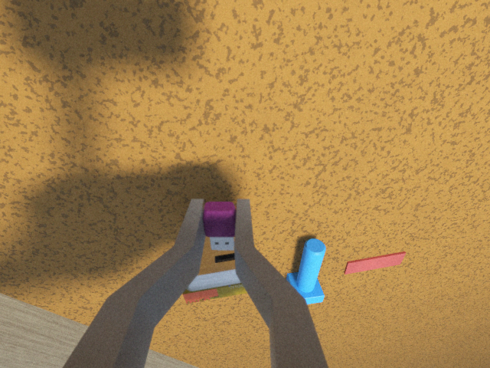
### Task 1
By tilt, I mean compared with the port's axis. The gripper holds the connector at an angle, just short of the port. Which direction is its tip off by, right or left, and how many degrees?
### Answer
Left, 3 degrees
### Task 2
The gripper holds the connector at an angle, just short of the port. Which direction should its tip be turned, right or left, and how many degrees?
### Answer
Right, 3 degrees
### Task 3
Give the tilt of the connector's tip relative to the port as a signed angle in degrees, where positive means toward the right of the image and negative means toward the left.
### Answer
-3°
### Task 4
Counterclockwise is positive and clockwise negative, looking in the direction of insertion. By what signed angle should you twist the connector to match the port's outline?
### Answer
+9°
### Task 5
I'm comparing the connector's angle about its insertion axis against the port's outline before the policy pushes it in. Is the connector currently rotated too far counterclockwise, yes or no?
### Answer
No.
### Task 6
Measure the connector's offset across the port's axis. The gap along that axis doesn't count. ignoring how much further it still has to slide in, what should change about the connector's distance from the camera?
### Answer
make it farther
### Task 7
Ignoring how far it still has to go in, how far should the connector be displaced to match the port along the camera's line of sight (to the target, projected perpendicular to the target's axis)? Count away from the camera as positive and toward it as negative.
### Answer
+5.0 mm
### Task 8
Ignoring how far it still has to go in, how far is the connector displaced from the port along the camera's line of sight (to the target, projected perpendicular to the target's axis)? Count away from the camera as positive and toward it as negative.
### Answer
-5.0 mm
